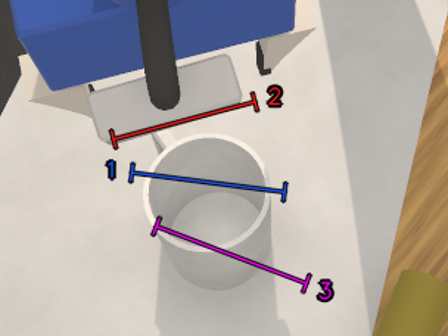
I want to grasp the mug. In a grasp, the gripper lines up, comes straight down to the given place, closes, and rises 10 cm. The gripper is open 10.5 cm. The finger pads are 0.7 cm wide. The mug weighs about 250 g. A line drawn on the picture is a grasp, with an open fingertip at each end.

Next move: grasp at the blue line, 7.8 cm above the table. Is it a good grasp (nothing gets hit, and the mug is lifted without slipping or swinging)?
Yes.
